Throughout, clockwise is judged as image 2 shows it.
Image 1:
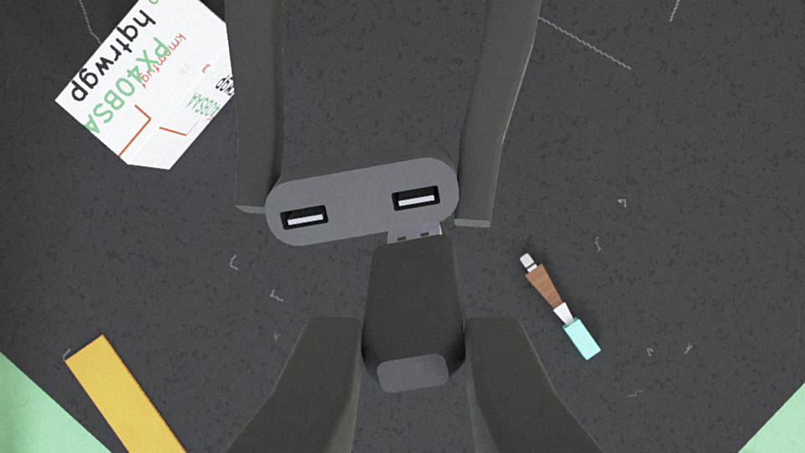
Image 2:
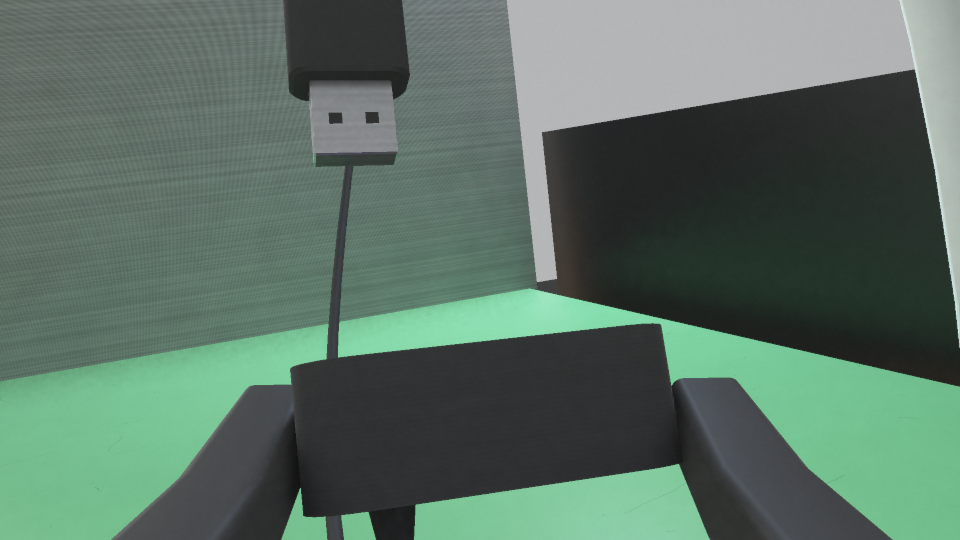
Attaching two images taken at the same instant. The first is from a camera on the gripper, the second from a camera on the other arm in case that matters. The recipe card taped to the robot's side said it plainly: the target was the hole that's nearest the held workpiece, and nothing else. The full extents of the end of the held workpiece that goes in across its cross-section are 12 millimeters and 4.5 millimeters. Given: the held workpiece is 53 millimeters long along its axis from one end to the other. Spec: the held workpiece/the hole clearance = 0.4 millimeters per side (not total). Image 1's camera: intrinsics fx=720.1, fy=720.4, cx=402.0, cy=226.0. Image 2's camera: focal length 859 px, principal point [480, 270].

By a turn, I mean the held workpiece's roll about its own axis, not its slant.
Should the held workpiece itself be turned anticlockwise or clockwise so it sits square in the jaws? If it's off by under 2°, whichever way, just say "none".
Anticlockwise

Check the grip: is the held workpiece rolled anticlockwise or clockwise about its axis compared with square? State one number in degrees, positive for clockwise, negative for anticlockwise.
12
